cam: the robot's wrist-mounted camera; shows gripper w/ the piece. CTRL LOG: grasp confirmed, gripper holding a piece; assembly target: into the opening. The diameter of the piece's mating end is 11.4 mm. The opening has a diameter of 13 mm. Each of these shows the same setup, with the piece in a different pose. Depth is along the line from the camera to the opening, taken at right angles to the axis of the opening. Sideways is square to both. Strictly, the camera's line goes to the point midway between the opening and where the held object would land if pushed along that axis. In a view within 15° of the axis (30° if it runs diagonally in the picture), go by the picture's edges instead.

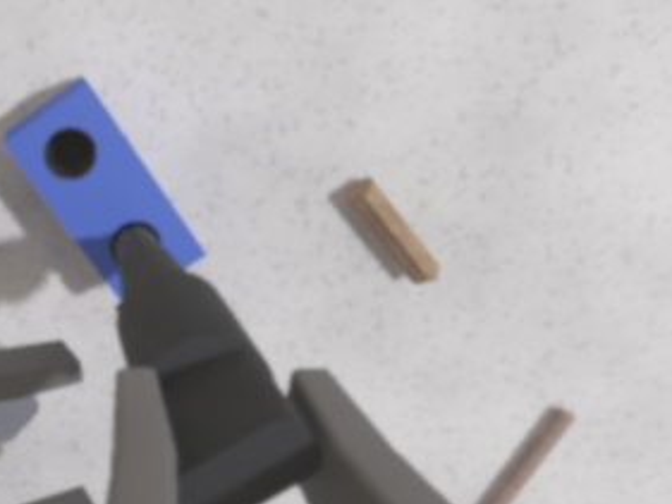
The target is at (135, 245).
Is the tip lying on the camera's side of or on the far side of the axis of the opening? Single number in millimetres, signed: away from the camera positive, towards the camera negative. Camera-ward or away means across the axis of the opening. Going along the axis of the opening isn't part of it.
0
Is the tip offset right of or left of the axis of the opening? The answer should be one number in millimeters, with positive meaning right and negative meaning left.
0
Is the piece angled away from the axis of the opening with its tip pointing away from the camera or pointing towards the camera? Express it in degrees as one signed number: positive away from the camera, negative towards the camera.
0
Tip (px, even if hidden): (136, 247)
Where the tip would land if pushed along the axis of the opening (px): (135, 245)

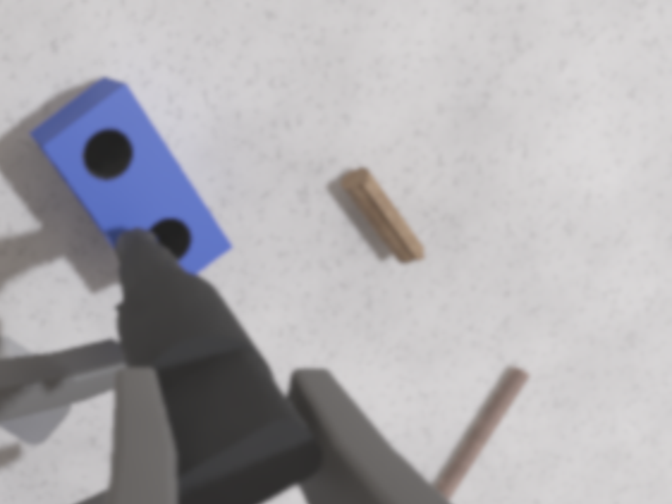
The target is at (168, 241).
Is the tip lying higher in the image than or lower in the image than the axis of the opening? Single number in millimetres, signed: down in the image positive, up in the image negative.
-1
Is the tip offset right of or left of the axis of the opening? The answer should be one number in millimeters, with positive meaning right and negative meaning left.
-11
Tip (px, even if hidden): (136, 247)
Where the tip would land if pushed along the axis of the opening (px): (130, 241)

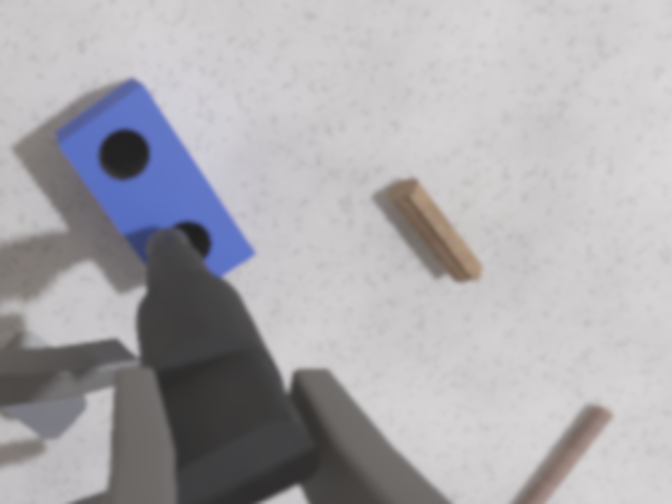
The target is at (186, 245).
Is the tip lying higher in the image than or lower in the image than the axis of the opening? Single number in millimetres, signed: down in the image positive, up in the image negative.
-1
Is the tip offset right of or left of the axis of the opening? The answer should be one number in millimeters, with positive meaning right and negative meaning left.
-6
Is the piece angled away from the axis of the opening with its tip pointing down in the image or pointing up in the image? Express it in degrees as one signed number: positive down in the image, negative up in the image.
0
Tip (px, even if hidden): (167, 247)
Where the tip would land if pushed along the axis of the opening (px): (164, 242)

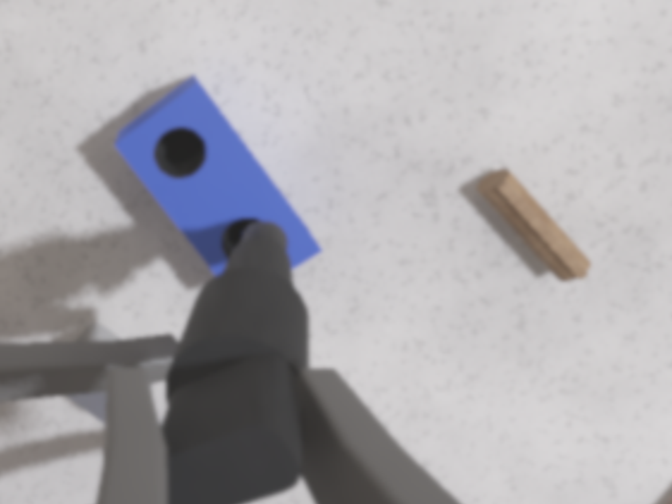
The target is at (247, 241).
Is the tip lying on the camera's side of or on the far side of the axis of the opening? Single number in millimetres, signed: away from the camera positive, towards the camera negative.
-2
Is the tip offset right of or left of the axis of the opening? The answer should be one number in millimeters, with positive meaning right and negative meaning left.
4
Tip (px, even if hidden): (264, 241)
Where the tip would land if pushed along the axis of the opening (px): (260, 231)

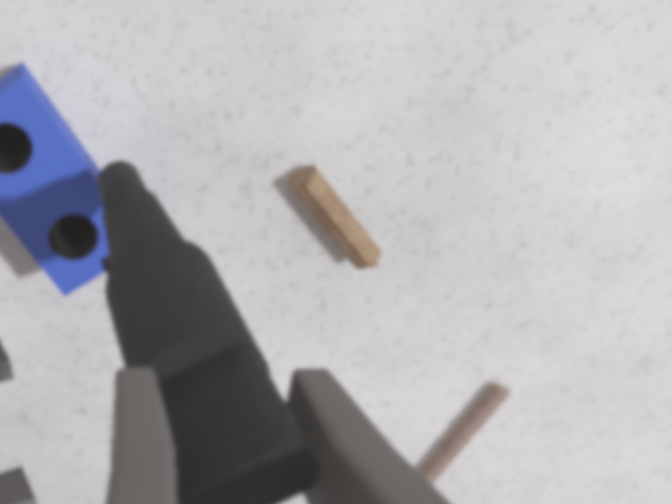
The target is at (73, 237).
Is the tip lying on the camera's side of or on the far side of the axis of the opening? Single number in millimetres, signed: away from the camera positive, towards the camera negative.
-14
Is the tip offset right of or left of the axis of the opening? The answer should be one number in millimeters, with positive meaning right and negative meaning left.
15
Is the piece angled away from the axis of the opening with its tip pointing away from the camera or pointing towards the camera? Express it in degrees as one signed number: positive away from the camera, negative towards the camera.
-7
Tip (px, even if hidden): (118, 179)
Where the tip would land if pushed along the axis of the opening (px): (116, 176)

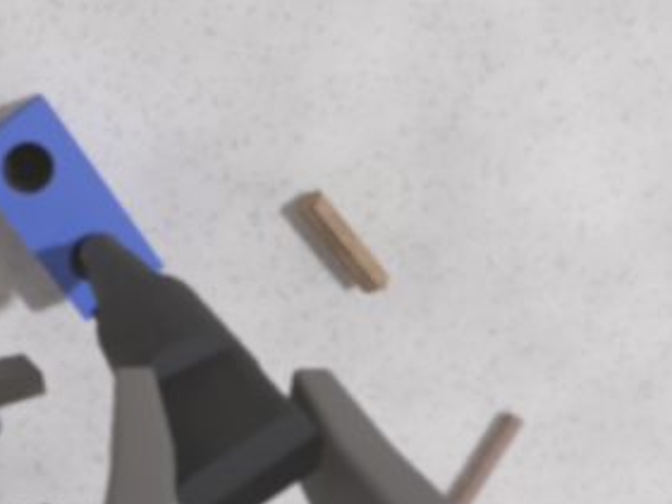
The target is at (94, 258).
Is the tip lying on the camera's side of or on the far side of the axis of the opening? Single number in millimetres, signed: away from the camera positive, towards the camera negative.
-1
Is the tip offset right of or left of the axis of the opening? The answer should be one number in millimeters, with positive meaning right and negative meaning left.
2
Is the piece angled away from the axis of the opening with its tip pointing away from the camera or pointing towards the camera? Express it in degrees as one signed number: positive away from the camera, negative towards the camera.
-3
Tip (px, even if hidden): (101, 251)
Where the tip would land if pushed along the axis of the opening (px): (100, 249)

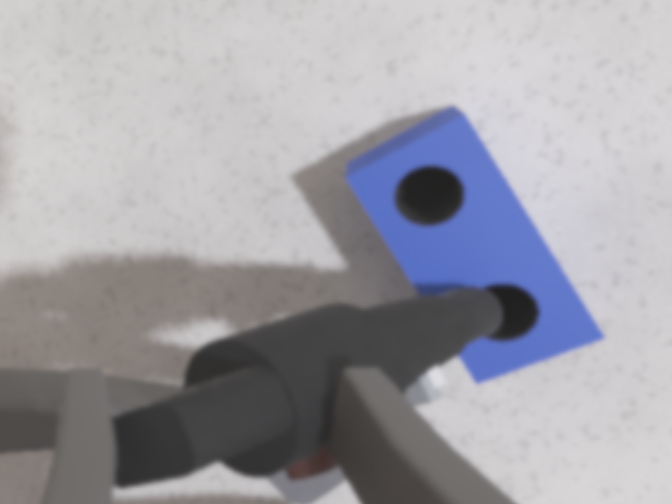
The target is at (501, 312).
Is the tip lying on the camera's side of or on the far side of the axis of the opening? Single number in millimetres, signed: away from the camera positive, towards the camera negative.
-4
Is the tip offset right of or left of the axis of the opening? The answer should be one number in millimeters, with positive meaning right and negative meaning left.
-5
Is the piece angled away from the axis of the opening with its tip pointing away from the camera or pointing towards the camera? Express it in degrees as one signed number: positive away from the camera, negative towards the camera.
18
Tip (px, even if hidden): (474, 310)
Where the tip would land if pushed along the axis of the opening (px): (472, 304)
